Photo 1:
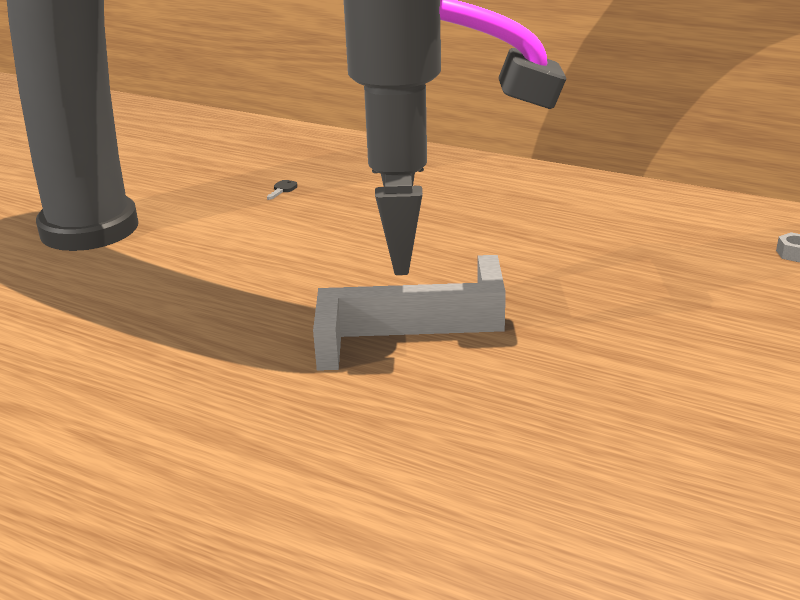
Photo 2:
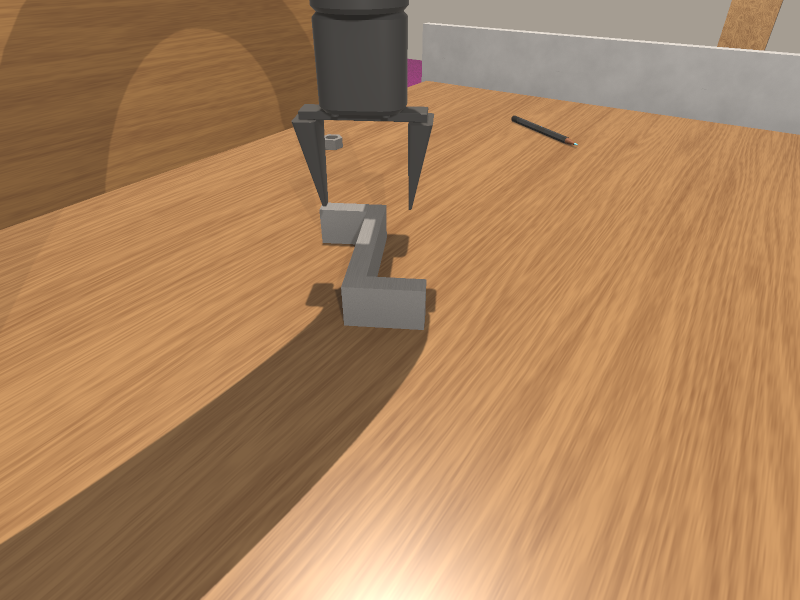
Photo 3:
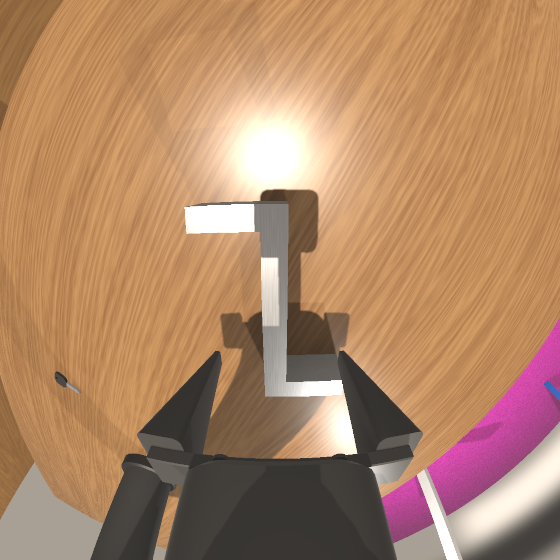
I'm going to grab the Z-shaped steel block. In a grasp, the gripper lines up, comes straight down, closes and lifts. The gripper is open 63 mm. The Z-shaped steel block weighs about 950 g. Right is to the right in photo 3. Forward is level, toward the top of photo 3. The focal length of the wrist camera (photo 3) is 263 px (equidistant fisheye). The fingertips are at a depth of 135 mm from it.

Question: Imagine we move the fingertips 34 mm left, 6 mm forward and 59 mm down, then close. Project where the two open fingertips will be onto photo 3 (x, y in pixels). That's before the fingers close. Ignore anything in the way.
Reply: (191, 301) and (276, 301)

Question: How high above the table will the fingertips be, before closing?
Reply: 9 mm

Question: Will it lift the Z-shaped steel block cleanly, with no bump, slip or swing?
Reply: No.
